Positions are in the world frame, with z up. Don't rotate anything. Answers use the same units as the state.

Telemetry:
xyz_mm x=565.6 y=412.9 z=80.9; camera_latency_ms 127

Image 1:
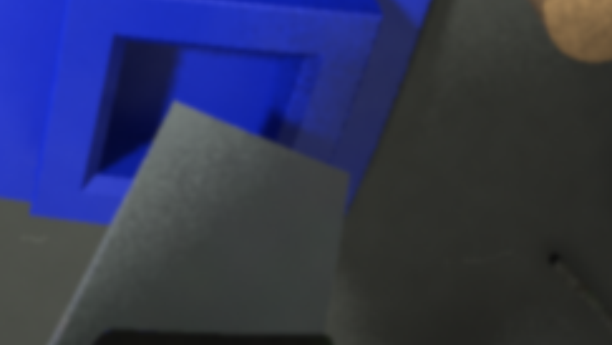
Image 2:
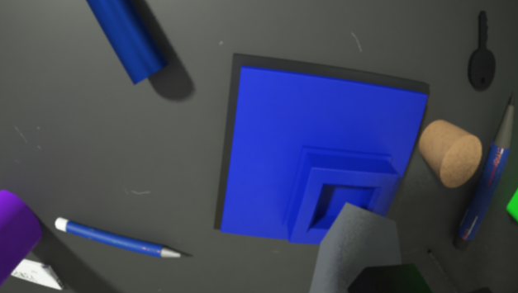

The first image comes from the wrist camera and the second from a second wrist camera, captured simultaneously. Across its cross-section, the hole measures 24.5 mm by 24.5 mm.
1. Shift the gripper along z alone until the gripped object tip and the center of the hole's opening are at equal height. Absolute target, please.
x=565.6 y=412.9 z=66.8
